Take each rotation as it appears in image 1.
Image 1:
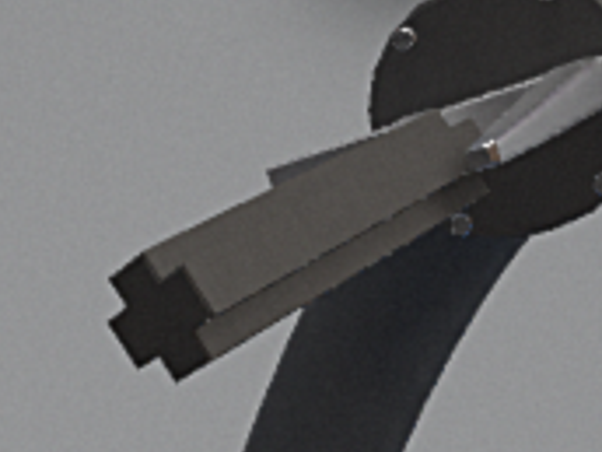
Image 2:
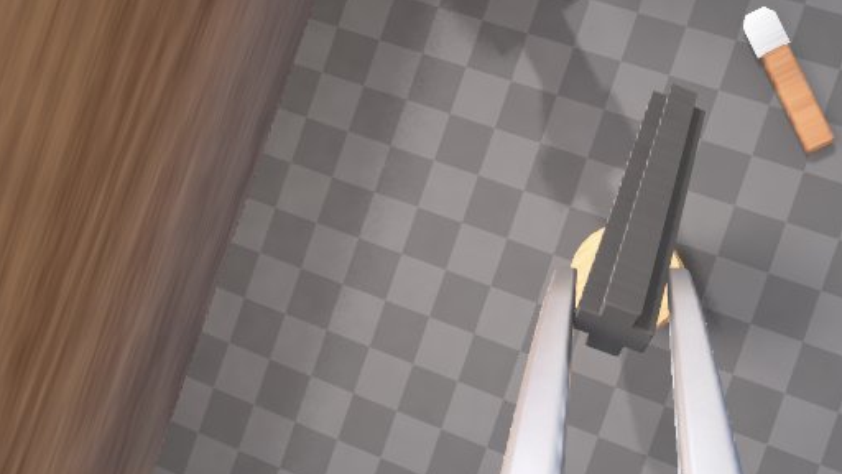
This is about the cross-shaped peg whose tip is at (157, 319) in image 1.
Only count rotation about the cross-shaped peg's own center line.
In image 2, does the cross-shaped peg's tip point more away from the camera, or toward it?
Away
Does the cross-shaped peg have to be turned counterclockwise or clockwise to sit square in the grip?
Clockwise
